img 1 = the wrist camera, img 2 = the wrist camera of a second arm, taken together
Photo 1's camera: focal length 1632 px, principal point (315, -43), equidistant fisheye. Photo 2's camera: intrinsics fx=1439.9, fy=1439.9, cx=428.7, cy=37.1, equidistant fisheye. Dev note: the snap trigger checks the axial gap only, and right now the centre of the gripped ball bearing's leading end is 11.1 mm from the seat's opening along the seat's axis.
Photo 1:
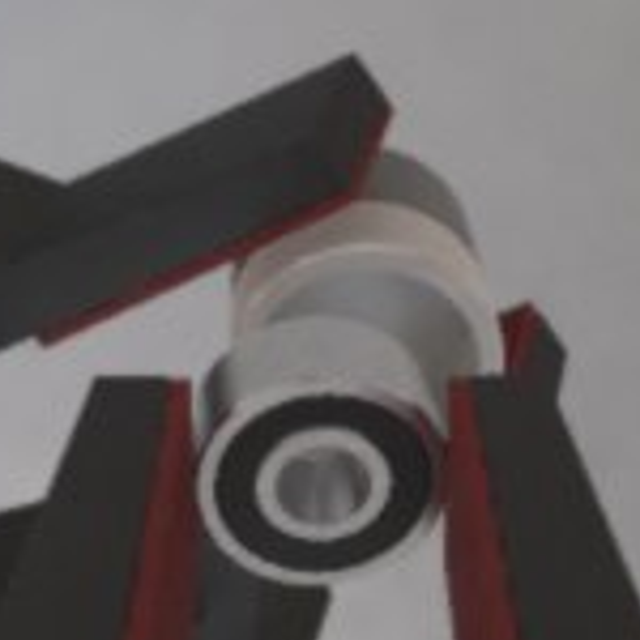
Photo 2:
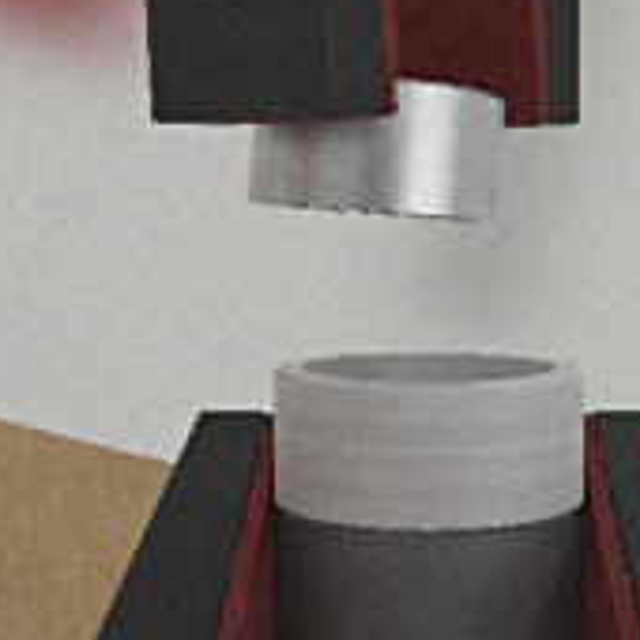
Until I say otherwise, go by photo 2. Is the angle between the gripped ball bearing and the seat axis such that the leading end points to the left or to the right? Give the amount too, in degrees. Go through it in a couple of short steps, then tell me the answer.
Leading end at (371, 212)
10 mm back along its center line: (381, 69)
If it were straight, that would be at (372, 69)
The difference has a component of 9.8 px to the right
At about 14.28 px/mm, that's 9.8 / 14.28 = 0.7 mm
Its back end leans asin(0.7 / 10) = 4° that way, so its leading end points to the left
Final answer: 4° left
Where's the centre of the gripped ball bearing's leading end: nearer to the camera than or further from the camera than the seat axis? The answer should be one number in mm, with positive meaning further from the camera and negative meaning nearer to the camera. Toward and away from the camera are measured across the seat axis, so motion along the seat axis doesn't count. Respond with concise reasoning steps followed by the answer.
Photo 2: leading end at (371, 212), seat at (429, 366)
Photo 1: leading end at (313, 422), seat at (365, 373)
Let g be the gap along the axis, d the offset away from photo 2's camera, and s the offset to the right in photo 2
s ≈ -4.0 mm
In photo 2 it looks 10.7 mm out along the axis: 0.99 g + 0.11 d = 10.7
In photo 1 it looks -4.2 mm across the axis (right is positive): 0.87 d + 0.49 s = -4.2
Solving: g = 11.1 mm, d = -2.6 mm
Final answer: -2.6
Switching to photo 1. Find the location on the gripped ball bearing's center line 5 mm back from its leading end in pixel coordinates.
(319, 459)
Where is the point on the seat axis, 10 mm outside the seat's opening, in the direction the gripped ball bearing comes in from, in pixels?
(372, 435)
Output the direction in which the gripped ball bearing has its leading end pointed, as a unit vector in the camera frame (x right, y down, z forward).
[-0.08, -0.26, 0.96]
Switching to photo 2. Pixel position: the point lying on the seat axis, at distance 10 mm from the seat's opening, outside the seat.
(429, 227)
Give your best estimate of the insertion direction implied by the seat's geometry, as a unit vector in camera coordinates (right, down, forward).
[0.00, 0.99, -0.12]
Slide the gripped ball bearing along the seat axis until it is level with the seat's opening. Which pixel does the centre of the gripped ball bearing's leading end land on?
(371, 370)
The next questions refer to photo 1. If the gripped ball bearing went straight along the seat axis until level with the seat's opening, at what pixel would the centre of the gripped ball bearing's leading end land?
(310, 353)
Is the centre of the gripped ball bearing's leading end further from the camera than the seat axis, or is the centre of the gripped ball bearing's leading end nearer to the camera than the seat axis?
nearer
